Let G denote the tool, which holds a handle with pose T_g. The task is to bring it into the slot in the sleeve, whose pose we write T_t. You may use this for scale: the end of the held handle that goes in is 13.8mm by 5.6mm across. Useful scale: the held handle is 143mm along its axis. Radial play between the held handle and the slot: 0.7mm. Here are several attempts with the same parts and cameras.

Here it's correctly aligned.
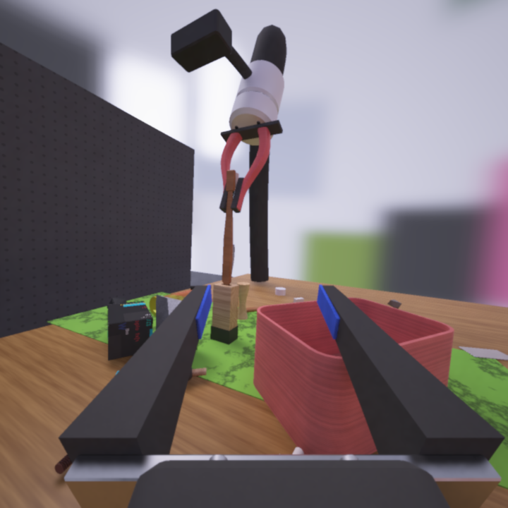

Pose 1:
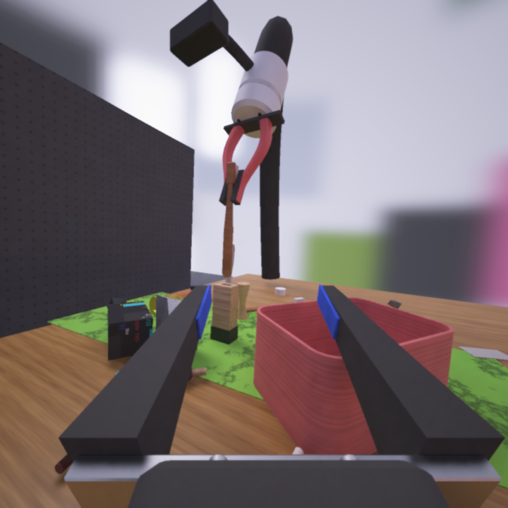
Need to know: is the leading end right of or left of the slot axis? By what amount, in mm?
0.2 mm left
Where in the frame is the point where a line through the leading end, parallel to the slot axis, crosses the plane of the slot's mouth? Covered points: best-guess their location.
(226, 284)
